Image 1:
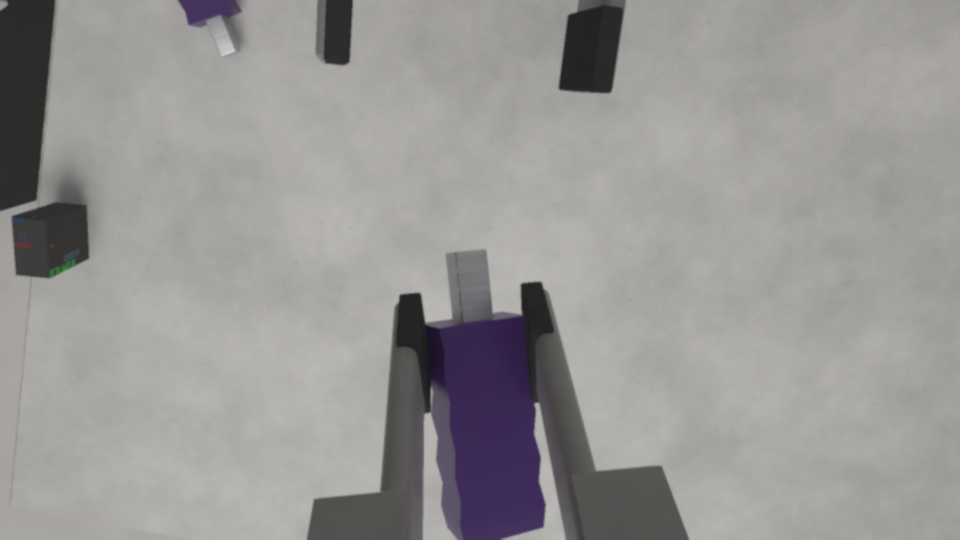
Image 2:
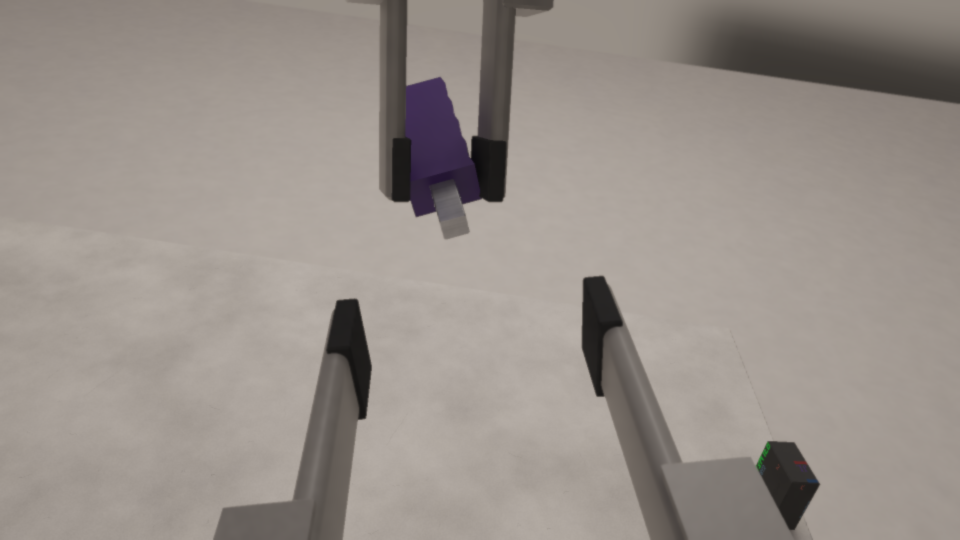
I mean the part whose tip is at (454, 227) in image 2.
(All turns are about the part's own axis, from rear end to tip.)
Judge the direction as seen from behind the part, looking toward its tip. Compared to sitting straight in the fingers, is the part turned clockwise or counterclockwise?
clockwise
